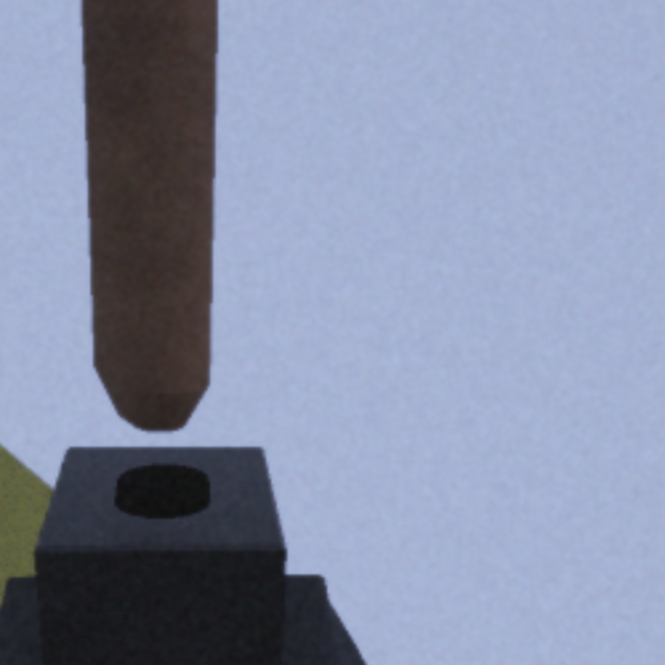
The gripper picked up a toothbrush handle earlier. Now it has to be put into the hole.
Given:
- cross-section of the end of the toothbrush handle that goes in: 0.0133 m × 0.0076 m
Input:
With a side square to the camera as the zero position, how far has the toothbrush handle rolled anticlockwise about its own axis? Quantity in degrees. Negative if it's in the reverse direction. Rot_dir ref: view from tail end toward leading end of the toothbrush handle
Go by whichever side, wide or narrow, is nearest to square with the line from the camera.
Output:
25

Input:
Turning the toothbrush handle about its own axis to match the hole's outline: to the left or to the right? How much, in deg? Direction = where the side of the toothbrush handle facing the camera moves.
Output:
Left, 26 deg

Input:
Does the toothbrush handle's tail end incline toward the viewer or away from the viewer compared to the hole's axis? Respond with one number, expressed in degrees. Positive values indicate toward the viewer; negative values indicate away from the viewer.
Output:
1

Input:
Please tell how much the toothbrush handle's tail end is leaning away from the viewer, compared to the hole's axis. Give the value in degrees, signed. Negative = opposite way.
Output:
-1

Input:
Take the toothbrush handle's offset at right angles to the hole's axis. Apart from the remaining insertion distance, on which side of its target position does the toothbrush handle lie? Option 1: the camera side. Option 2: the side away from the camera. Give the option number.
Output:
1

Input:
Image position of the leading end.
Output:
[151, 419]

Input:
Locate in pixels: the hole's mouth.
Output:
[163, 489]

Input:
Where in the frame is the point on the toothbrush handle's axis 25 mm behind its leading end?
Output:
[148, 96]

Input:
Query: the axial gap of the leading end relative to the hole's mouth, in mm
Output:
7.0 mm

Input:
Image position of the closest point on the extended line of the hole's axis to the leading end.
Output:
[161, 414]

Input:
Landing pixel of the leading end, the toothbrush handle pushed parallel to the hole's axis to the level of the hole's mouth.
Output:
[152, 494]

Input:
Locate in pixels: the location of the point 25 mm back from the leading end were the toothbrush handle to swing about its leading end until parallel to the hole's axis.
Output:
[143, 96]

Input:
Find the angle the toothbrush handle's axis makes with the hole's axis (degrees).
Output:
1 deg
